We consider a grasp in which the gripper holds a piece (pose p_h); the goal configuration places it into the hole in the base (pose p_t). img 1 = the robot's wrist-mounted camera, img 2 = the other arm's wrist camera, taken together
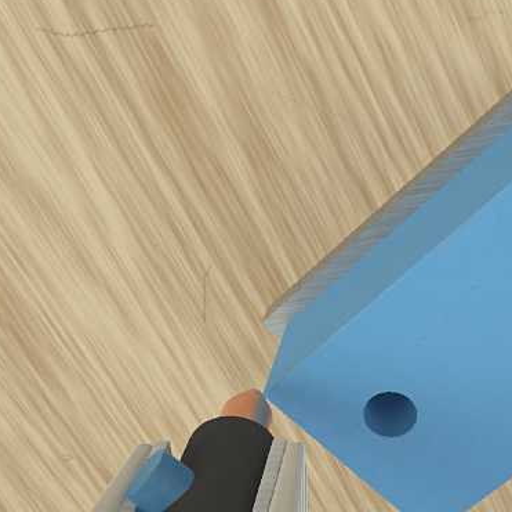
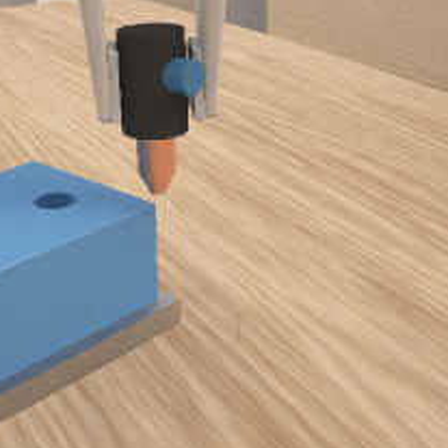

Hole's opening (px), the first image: x=390, y=415
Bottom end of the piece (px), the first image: x=253, y=396
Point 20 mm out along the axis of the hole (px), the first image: x=385, y=496
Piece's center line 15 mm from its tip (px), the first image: x=233, y=455
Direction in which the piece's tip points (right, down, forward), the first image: [-0.01, -0.33, 0.94]
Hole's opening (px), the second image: x=55, y=200
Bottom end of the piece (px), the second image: x=158, y=192
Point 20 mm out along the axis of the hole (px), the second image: x=48, y=119
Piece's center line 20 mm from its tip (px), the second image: x=154, y=107
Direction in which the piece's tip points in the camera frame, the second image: [0.09, 0.91, 0.40]
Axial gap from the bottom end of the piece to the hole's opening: 3.7 mm
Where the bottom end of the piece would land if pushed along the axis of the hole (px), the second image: x=158, y=207
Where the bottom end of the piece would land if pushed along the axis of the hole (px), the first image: x=258, y=384
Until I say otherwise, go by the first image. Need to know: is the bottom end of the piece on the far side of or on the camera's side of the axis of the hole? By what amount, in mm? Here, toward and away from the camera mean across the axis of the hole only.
1.5 mm to the camera's side
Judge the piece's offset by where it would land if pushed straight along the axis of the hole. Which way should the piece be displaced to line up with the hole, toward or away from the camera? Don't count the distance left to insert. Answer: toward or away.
away
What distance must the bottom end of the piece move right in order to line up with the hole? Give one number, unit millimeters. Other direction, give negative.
+24.9
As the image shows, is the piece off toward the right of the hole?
No
